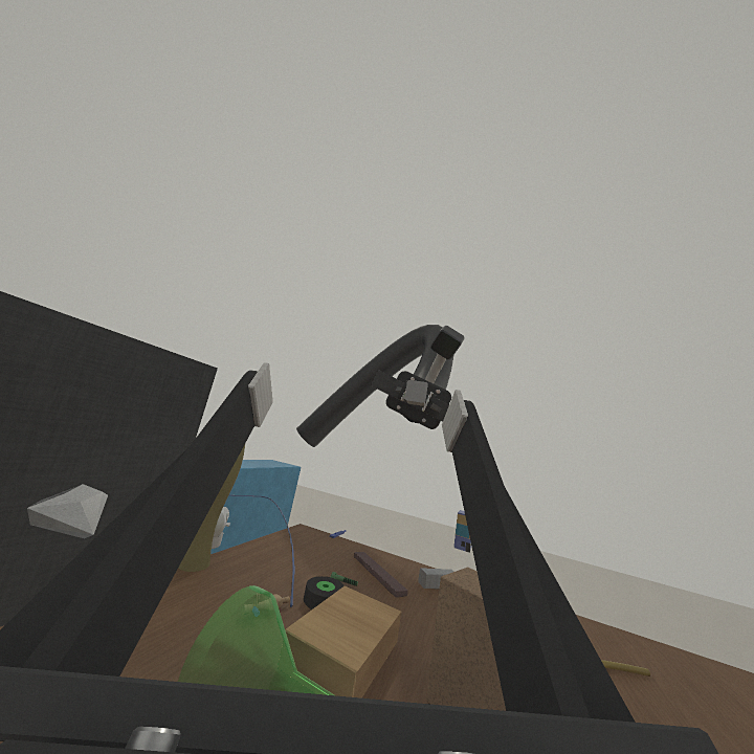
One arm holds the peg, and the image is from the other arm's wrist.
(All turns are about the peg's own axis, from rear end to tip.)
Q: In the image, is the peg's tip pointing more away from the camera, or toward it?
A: Toward
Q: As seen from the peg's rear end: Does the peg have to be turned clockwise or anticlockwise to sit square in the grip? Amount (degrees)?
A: Anticlockwise, 18°
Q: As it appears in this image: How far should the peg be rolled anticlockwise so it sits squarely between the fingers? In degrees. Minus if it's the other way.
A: -18
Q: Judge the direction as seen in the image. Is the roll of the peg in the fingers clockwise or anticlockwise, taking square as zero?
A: Anticlockwise
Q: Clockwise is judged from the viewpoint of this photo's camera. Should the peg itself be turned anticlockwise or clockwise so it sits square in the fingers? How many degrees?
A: Clockwise, 18°
